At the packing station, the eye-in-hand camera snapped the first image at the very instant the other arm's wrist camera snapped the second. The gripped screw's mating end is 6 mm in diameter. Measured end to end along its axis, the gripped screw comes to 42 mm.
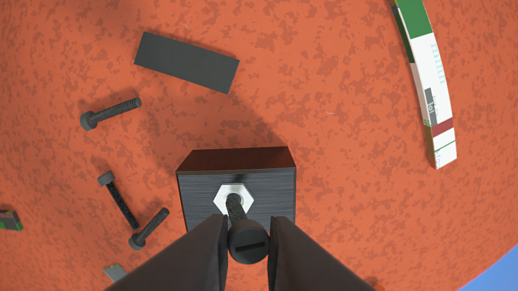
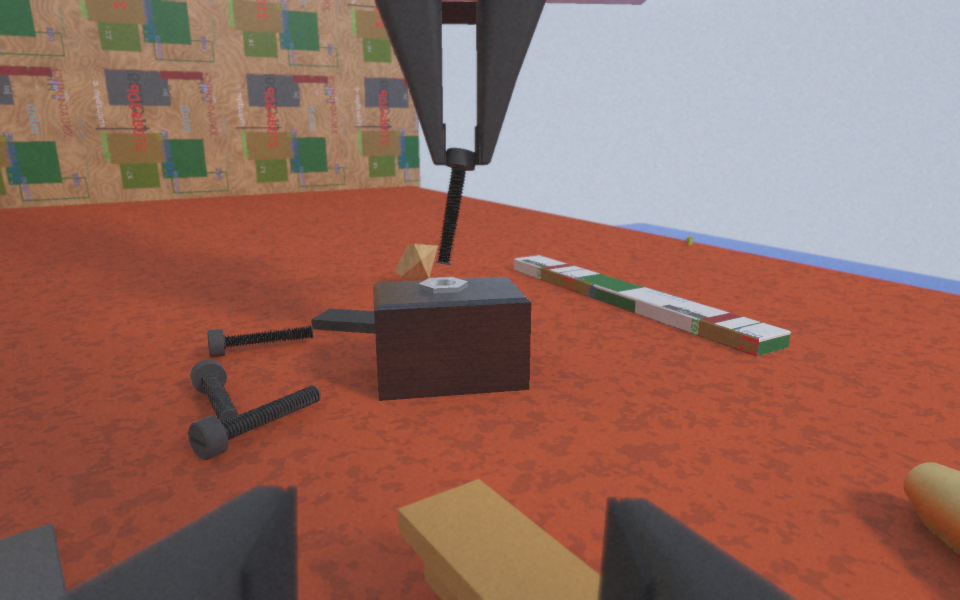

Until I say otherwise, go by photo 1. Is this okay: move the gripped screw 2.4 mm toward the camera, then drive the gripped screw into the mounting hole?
No. That move goes the wrong way. Swing the gripped screw's rear end 9° left and 15° away from the camera, pivoting on its tip. Move the gripped screw 2.4 mm away from the camera. Then push it straight in.
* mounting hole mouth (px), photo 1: [233, 201]
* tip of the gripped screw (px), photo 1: [232, 203]
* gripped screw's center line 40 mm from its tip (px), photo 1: [249, 244]
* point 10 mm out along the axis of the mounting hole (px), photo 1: [231, 212]
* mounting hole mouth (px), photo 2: [443, 282]
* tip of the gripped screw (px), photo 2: [443, 264]
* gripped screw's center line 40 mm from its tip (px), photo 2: [461, 155]
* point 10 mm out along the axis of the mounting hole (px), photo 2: [442, 255]
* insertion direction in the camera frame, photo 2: [0.00, 0.96, 0.28]
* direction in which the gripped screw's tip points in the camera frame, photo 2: [-0.17, 0.99, 0.03]
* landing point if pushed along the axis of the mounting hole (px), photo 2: [443, 280]
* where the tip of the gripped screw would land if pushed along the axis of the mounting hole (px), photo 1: [233, 196]
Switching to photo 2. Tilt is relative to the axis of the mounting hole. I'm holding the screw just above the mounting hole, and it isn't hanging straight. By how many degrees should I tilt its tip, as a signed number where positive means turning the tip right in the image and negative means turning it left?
11°
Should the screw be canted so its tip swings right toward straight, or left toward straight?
Right
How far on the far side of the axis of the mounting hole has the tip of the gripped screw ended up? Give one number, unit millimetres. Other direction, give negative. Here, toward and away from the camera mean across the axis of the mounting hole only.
2.4
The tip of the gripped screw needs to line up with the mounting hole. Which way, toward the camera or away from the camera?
toward
